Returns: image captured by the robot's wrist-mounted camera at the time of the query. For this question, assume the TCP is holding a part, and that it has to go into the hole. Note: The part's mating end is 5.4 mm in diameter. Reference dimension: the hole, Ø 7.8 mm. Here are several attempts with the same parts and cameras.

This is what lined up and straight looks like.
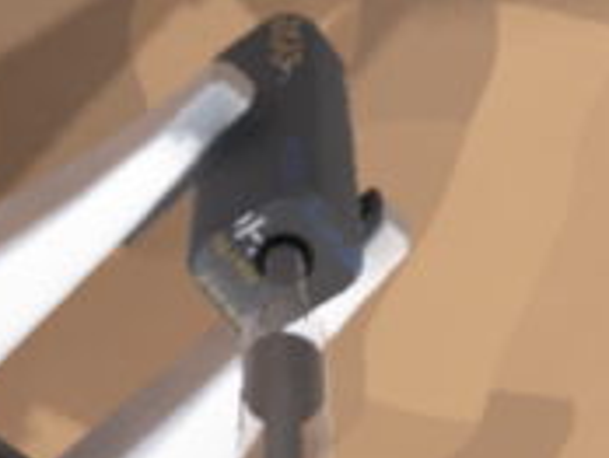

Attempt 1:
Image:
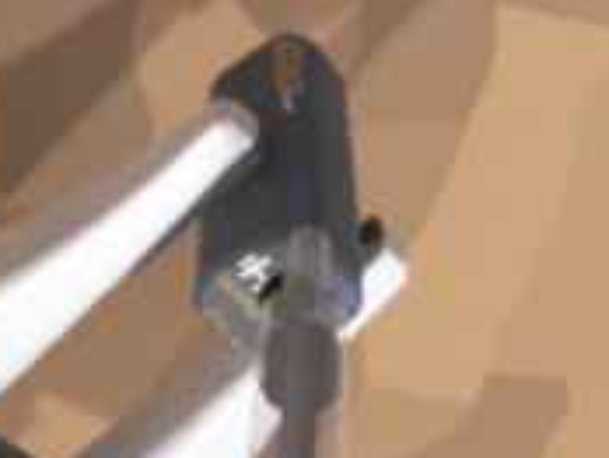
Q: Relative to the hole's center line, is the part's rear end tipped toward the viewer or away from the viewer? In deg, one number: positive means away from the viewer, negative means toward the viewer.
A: 0
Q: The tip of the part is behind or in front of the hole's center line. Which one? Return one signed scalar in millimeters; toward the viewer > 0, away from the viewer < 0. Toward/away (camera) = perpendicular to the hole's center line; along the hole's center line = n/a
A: 9.8
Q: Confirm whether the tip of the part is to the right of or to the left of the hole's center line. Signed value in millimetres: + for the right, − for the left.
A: 2.8

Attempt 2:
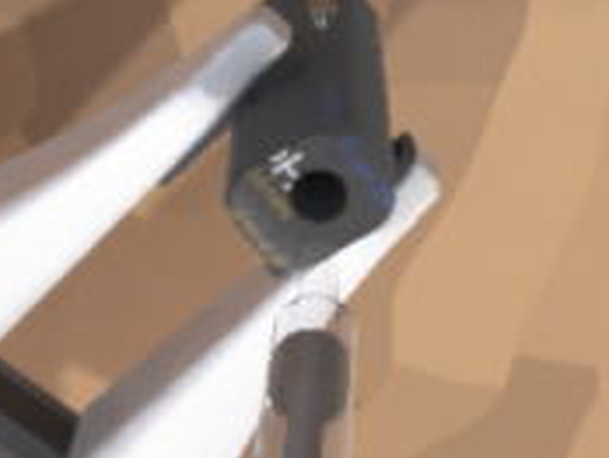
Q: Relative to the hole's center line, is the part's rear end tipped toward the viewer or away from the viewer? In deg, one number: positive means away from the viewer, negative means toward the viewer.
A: 0
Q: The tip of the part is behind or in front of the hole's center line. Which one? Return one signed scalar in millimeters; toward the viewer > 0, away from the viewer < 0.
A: -3.2
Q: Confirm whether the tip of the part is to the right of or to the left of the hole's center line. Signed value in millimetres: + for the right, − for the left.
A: 0.3

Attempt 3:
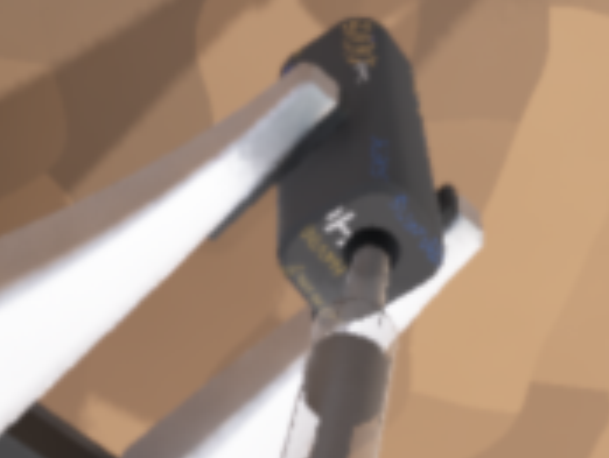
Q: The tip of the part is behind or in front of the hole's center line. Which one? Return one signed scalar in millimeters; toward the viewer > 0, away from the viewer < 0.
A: 4.2
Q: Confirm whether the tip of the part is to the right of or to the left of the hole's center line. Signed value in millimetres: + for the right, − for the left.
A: -0.1

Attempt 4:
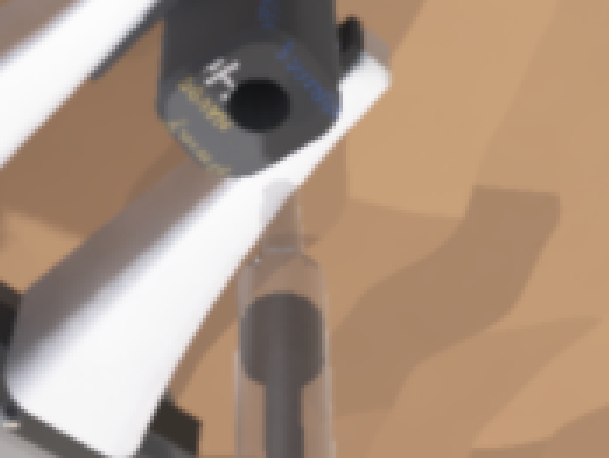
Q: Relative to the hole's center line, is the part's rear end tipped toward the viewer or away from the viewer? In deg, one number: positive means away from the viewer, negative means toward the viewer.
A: 0
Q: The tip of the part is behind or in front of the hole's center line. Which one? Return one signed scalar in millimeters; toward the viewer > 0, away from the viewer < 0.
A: -7.7
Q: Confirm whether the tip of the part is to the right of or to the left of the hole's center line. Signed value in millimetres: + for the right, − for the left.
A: 2.5
